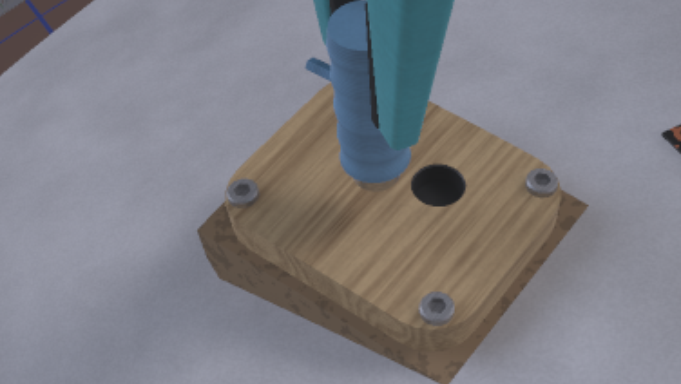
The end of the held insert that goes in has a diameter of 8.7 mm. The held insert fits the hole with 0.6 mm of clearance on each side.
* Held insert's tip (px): (376, 173)
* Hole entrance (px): (438, 184)
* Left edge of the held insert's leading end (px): (353, 174)
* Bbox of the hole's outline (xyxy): [412, 165, 464, 205]
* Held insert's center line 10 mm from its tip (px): (374, 138)
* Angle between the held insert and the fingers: 2°
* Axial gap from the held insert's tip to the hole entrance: 10.2 mm
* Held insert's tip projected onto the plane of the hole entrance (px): (378, 206)
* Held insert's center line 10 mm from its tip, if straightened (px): (374, 138)
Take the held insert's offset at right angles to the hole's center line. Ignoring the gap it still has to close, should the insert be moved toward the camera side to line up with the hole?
No
